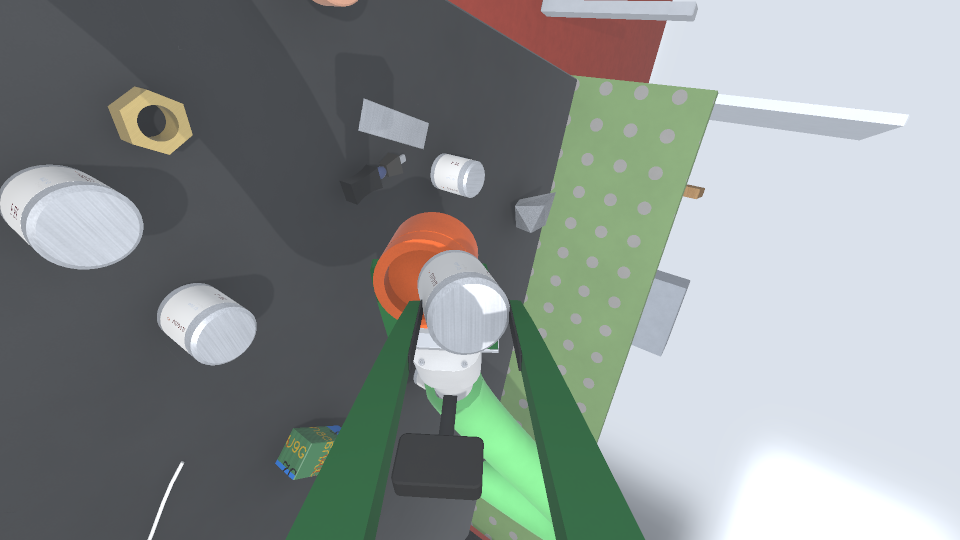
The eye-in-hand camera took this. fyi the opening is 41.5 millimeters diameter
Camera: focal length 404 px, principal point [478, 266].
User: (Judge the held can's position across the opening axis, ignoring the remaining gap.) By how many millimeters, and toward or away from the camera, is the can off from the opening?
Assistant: 10 mm toward the camera.

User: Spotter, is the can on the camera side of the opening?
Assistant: Yes

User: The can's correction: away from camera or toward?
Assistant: Away from the camera.

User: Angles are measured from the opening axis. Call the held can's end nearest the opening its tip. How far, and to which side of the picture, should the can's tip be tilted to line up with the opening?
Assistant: 13° to the right

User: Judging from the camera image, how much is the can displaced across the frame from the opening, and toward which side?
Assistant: 13 mm toward the right

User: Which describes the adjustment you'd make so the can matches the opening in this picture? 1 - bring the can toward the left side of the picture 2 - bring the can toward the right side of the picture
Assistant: 1

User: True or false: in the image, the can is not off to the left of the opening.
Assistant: True

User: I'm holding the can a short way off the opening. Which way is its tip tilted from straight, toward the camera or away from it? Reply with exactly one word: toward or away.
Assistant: away

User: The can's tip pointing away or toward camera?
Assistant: away
